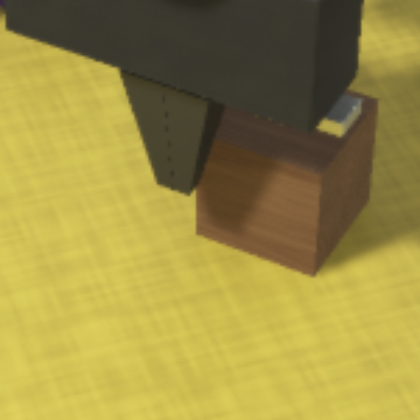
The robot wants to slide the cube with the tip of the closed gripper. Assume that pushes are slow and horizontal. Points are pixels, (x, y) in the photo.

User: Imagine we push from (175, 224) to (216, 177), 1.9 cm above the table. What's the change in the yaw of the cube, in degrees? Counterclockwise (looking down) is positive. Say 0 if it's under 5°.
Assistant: -18
